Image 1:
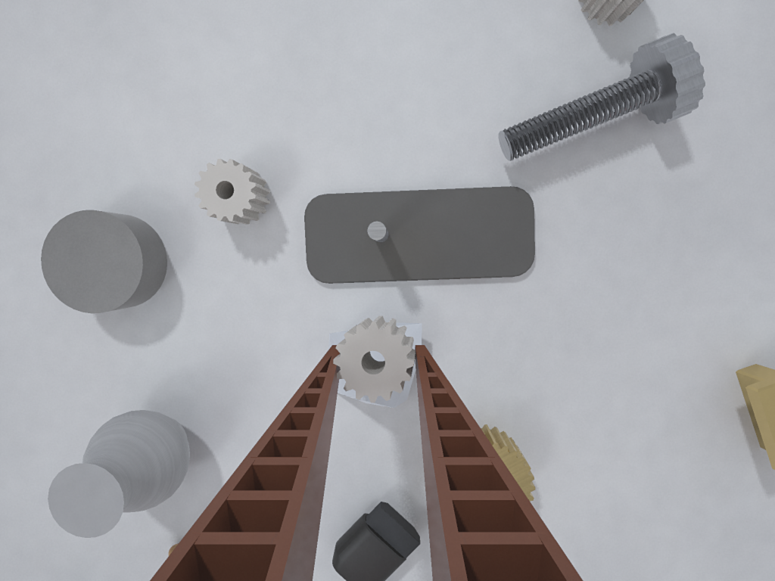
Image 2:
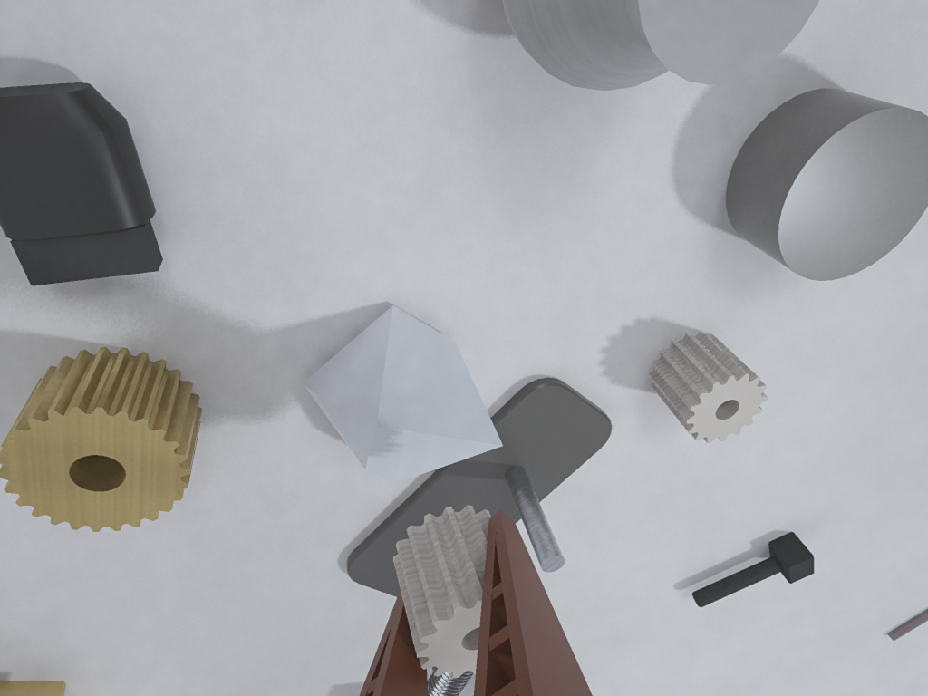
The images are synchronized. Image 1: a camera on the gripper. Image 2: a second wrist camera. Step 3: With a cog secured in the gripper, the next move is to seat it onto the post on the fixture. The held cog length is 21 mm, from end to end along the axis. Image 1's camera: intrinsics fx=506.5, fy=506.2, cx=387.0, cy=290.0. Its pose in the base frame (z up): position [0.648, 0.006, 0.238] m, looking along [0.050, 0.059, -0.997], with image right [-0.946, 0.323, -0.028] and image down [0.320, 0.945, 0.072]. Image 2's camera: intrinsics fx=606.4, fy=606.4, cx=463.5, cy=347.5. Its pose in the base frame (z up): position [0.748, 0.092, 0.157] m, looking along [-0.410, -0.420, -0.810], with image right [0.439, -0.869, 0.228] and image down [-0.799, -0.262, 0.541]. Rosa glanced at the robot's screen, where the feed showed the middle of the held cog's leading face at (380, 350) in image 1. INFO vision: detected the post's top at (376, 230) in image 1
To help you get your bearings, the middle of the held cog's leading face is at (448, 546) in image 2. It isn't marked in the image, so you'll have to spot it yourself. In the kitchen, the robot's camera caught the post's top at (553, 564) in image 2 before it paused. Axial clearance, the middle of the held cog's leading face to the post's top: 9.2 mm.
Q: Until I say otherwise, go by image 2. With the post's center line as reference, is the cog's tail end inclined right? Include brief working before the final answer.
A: Leading end at (448, 546)
10 mm back along its center line: (462, 587)
If it were straight, that would be at (459, 588)
The difference has a component of 3.5 px right
At about 5.3 px/mm, that's 3.5 / 5.3 = 0.7 mm
Its tail end leans asin(0.7 / 10) = 4° that way, so its leading end points left
Final answer: yes

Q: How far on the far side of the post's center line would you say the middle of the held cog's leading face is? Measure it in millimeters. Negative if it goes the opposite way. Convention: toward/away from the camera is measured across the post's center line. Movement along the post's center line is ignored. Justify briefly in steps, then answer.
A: Leading end at (448, 546), post at (553, 564)
Gap along the axis ≈ 9.2 mm
Pushed straight on, it lands at (439, 511)
Its miss has a component of 87.8 px towards the camera
Scale that way ≈ 2.69 px/mm
Offset = 87.8 / 2.69 = 32.6 mm
Final answer: -32.6
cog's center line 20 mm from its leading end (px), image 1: (373, 362)
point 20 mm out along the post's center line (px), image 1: (373, 227)
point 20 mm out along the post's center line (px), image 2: (584, 639)
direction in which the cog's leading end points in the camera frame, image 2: [-0.29, -0.52, 0.80]
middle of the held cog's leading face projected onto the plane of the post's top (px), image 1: (381, 345)
